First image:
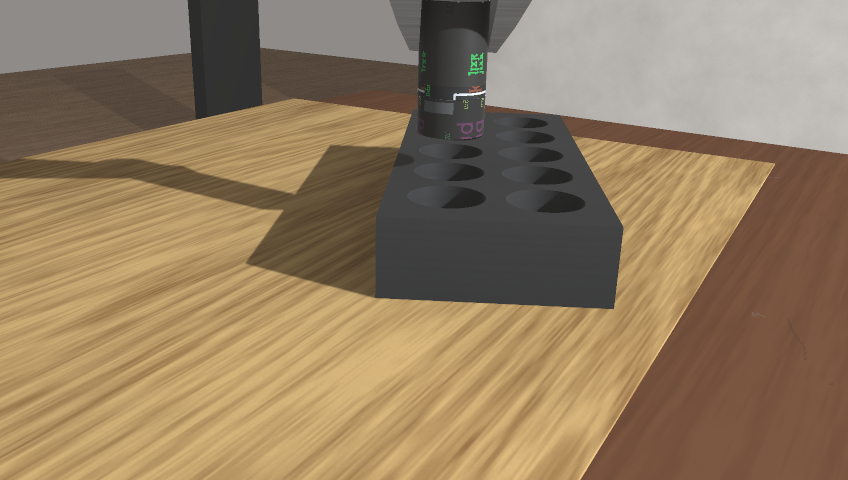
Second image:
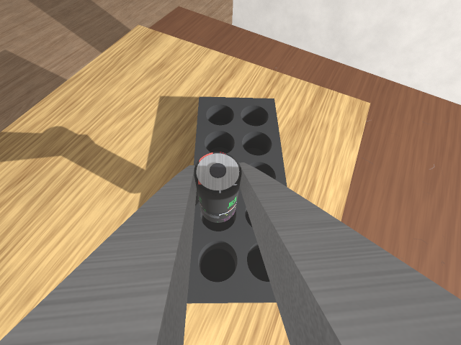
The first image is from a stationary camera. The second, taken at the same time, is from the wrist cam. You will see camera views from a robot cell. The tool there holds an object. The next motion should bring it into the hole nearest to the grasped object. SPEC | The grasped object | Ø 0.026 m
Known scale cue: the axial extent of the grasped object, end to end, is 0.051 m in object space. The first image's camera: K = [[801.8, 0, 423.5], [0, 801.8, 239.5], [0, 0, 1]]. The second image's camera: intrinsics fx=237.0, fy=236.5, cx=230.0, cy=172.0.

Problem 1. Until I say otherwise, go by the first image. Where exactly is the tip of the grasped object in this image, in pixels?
[449, 132]

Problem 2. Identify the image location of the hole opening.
[449, 171]

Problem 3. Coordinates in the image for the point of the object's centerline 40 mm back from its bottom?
[454, 27]

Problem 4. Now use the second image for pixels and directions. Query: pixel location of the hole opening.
[218, 213]

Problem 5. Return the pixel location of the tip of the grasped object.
[218, 205]

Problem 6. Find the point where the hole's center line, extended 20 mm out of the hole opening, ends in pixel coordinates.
[218, 204]

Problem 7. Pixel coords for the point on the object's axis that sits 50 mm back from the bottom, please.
[217, 171]

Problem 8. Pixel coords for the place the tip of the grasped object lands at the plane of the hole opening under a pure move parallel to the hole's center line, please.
[218, 213]

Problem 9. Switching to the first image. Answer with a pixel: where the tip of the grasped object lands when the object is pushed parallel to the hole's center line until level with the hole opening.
[448, 170]
